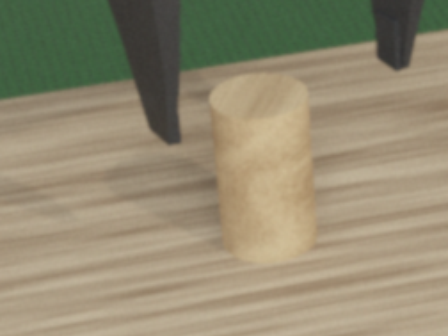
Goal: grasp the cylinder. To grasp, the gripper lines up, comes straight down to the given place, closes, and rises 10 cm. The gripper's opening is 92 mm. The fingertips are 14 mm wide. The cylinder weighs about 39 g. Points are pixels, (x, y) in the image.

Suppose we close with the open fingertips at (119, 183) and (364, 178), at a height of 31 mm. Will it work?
Yes.
